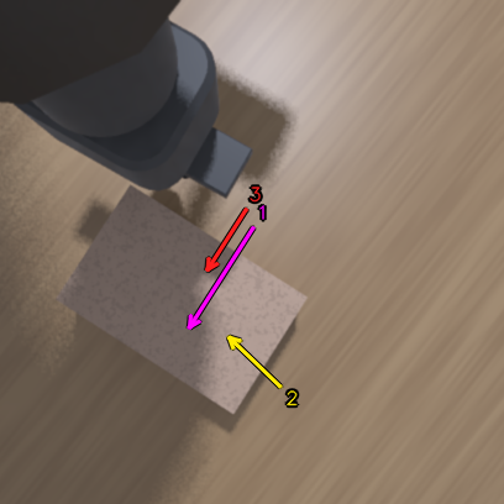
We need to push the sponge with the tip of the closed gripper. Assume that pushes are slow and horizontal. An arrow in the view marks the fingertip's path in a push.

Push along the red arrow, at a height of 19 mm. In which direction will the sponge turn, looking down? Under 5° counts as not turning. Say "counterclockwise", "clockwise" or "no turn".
no turn
